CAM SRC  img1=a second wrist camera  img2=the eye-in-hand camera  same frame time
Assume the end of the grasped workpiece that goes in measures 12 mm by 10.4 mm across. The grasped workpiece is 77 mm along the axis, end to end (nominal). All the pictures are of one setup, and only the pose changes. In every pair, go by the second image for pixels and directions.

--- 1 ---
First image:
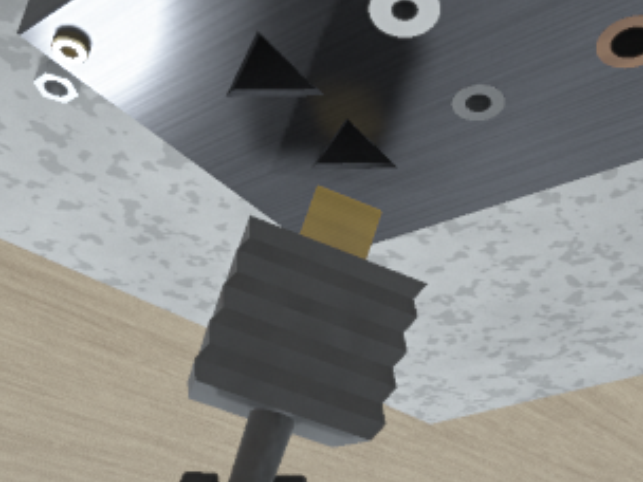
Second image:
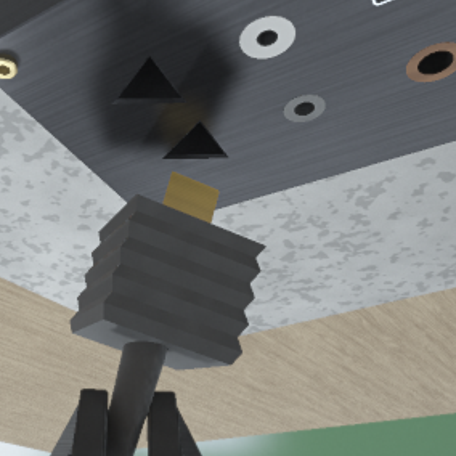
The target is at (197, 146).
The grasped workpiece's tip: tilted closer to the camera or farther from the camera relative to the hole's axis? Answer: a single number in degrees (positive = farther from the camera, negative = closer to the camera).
-7

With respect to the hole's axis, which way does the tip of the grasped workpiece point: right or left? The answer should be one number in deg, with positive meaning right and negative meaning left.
16

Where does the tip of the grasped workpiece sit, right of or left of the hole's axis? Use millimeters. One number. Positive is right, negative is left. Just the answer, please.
-2.0

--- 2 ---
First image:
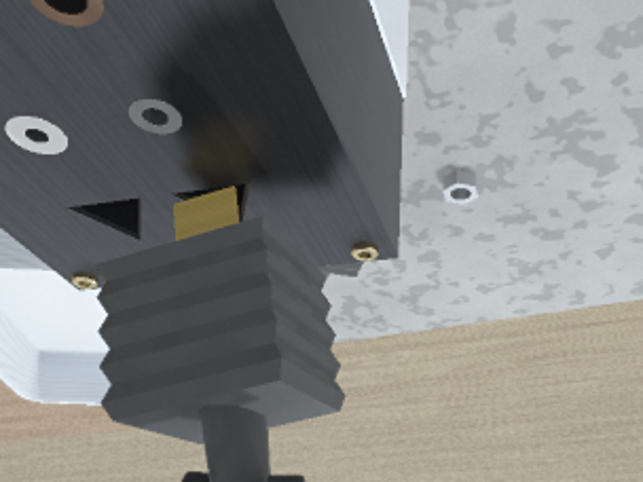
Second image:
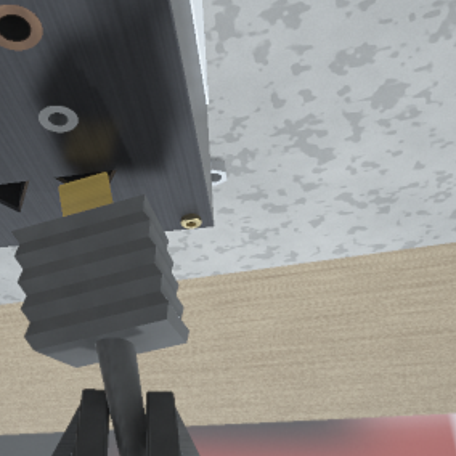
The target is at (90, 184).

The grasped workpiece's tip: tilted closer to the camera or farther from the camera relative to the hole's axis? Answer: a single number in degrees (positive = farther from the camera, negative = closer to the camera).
-7

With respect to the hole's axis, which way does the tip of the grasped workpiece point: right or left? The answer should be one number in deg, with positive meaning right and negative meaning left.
-12

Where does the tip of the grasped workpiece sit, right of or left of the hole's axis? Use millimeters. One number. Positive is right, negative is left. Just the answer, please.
-0.8

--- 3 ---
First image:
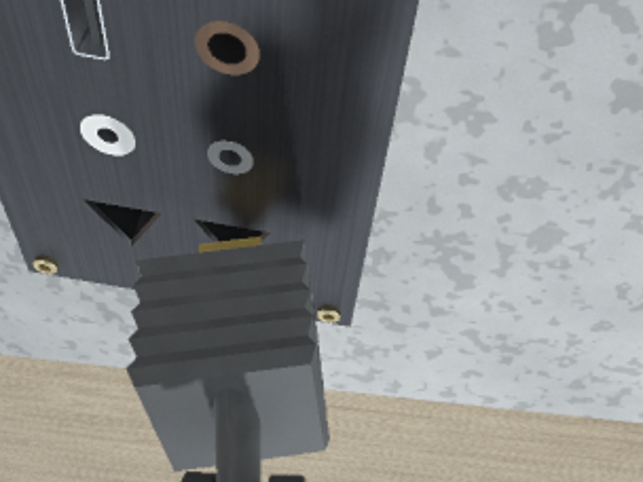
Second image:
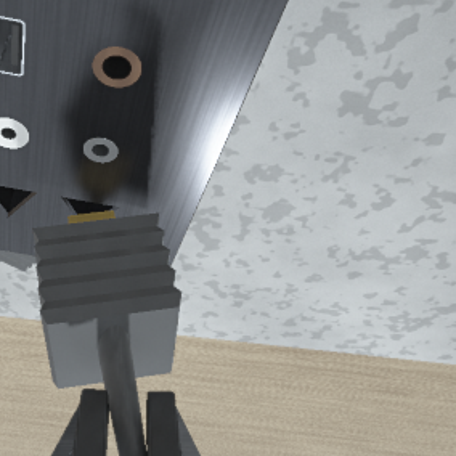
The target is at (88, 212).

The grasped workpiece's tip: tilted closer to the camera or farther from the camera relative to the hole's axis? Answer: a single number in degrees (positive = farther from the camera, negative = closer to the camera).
8

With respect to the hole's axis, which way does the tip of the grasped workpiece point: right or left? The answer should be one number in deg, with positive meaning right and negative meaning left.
-14

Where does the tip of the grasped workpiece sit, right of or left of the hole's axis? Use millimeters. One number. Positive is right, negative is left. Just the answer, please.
1.1

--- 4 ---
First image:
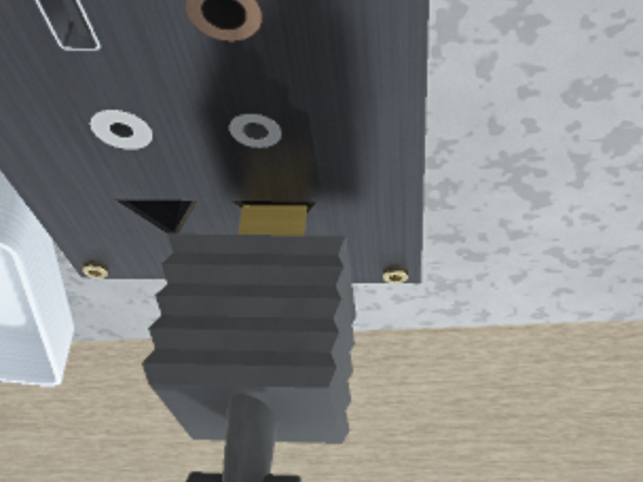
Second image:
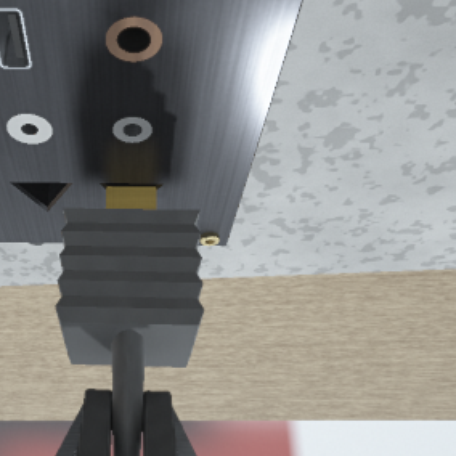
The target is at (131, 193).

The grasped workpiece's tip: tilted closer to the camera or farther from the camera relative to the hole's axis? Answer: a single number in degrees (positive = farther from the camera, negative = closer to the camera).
0

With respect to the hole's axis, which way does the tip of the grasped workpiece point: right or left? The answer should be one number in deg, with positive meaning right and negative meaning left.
0

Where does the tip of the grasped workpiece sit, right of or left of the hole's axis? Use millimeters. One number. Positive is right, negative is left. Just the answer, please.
0.0

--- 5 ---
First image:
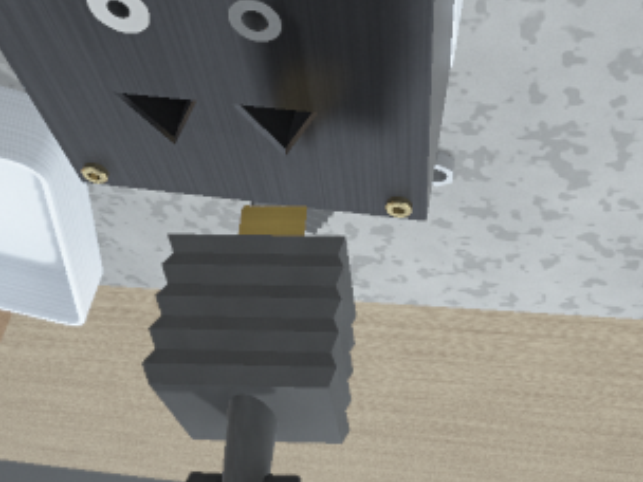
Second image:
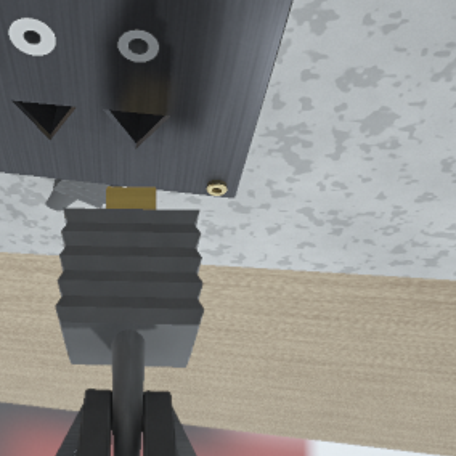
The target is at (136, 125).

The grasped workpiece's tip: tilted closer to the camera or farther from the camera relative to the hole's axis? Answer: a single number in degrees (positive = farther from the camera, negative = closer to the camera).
1

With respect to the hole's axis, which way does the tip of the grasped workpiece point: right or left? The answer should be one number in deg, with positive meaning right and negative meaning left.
-7

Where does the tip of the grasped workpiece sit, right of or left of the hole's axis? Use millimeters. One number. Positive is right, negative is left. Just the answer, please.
1.5

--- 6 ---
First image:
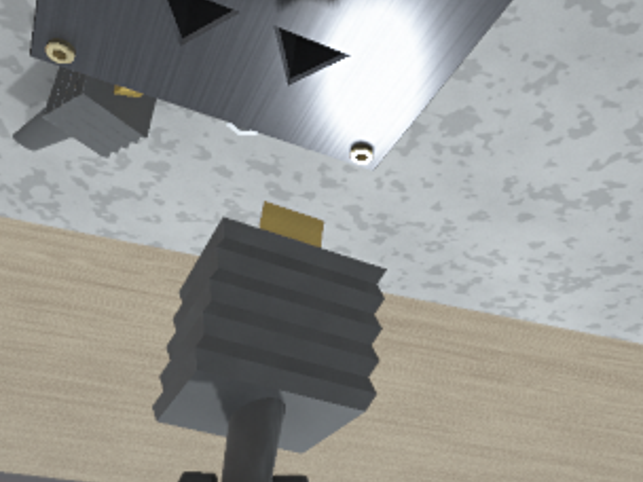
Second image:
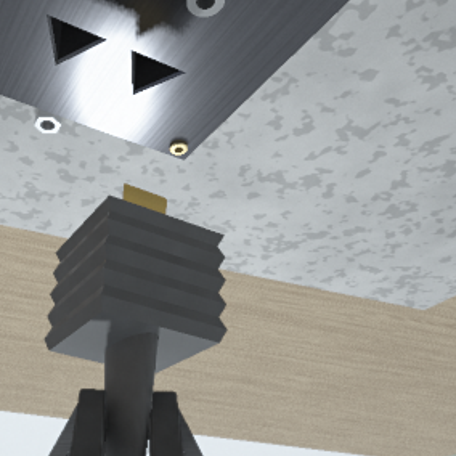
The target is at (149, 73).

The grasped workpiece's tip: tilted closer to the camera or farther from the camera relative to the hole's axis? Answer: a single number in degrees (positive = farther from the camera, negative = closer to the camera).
1

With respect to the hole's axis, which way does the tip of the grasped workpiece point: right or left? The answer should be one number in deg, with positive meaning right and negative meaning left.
2

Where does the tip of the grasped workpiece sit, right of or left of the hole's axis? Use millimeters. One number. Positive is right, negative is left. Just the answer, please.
-2.3
